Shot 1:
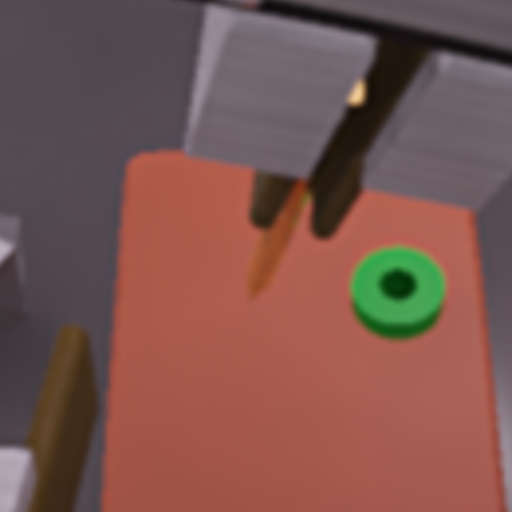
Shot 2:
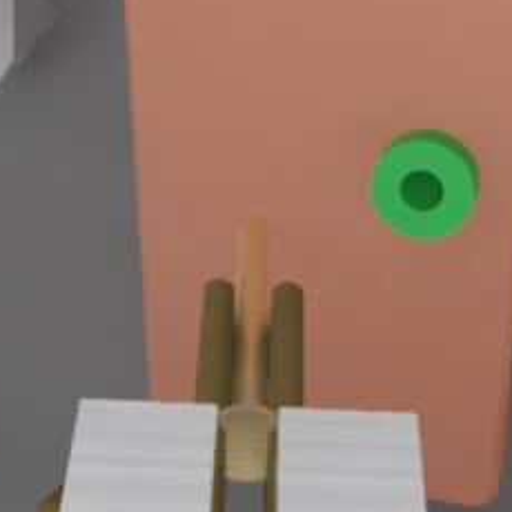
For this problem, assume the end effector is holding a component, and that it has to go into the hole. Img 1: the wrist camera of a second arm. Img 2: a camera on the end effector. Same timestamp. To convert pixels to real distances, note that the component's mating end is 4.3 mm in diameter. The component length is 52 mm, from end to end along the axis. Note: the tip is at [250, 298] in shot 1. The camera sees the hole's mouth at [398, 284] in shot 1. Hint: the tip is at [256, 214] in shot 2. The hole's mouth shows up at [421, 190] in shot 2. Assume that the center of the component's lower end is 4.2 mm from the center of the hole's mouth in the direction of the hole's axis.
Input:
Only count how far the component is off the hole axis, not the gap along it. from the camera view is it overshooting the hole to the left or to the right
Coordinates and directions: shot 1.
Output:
to the left
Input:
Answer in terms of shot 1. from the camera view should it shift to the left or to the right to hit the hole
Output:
to the right
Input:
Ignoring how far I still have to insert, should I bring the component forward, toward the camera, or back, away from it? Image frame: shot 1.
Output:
I should bring it back.
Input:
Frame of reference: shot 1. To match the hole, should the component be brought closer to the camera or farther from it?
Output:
Farther
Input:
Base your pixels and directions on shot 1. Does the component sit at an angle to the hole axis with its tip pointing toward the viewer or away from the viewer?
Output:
away
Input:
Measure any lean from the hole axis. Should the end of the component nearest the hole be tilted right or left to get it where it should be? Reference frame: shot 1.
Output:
right
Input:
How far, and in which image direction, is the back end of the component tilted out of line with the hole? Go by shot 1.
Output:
16.3° to the right
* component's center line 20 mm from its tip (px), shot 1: [280, 224]
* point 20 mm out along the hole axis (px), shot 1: [400, 203]
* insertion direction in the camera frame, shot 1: [0.01, 0.52, 0.86]
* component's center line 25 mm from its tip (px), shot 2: [252, 307]
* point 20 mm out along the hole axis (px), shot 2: [390, 253]
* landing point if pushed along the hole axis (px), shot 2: [265, 202]
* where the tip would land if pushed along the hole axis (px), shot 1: [252, 314]
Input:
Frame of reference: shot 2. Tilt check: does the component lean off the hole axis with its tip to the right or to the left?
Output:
left
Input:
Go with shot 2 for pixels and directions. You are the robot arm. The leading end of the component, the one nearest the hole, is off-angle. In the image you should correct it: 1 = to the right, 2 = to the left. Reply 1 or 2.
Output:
1
